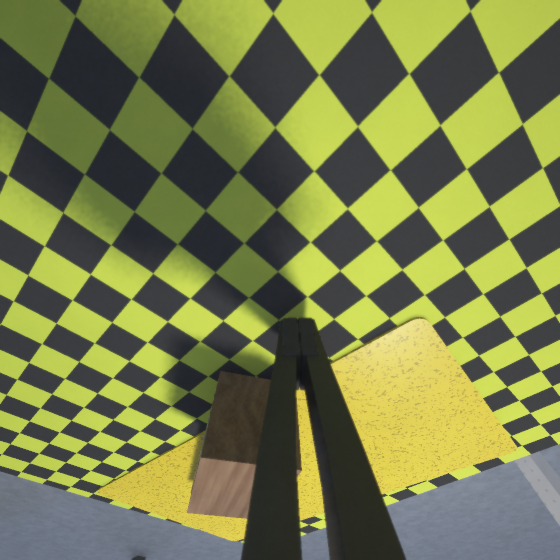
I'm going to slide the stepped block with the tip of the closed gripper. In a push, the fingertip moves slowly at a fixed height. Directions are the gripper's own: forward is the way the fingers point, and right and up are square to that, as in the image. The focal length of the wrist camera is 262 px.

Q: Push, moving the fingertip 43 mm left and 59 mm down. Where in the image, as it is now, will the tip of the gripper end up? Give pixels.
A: (232, 399)

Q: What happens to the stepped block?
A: It slides, and turns counterclockwise by about 15° (seen from above).
